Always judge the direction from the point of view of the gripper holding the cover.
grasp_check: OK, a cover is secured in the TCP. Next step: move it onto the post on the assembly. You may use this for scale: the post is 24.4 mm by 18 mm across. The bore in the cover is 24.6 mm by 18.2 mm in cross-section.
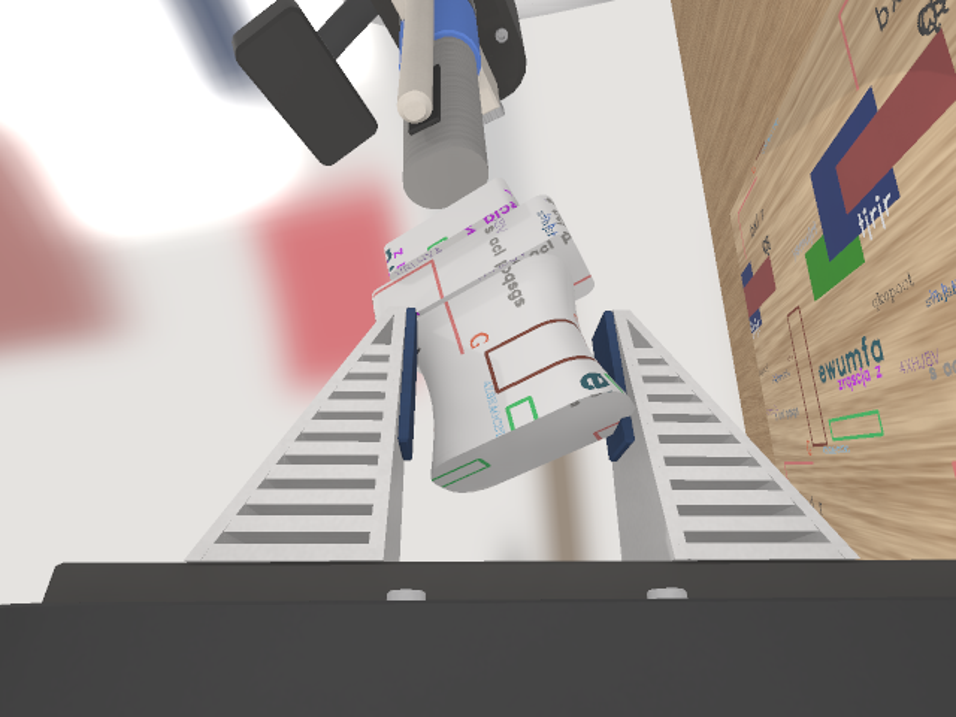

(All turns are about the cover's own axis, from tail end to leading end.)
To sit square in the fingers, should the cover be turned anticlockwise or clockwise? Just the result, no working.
clockwise

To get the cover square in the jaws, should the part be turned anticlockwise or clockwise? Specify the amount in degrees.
clockwise, 30°
